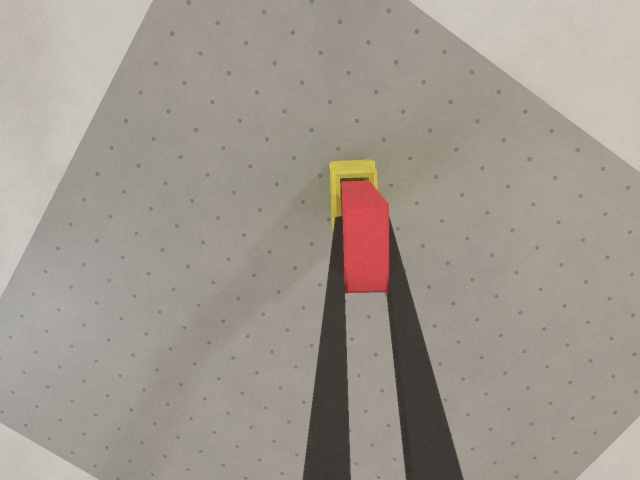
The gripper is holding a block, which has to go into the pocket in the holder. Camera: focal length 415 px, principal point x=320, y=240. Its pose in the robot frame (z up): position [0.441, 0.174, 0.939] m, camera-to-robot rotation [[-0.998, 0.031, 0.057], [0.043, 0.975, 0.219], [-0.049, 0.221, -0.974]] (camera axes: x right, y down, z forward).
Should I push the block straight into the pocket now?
Yes. It's lined up and straight, so push it straight in.
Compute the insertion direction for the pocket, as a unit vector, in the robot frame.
[0.00, 0.00, -1.00]
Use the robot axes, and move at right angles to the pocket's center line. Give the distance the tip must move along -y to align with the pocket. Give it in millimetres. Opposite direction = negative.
0
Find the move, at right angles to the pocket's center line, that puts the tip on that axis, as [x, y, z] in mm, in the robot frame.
[0.0, 0.0, 0.0]
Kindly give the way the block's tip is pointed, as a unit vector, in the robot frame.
[0.00, 0.00, -1.00]
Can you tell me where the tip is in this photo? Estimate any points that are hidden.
x=355, y=208
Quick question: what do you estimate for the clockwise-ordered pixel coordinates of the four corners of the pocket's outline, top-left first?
x=340, y=178, x=369, y=177, x=370, y=232, x=341, y=233
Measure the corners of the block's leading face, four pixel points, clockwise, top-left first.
x=343, y=183, x=367, y=182, x=368, y=232, x=345, y=233
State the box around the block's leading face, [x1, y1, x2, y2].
[343, 182, 368, 233]
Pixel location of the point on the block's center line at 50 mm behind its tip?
x=361, y=231
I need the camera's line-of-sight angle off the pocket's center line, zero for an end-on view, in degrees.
8.3°
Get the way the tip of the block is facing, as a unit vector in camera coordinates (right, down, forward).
[0.05, -0.22, 0.97]
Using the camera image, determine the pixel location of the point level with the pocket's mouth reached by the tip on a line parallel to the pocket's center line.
x=355, y=205
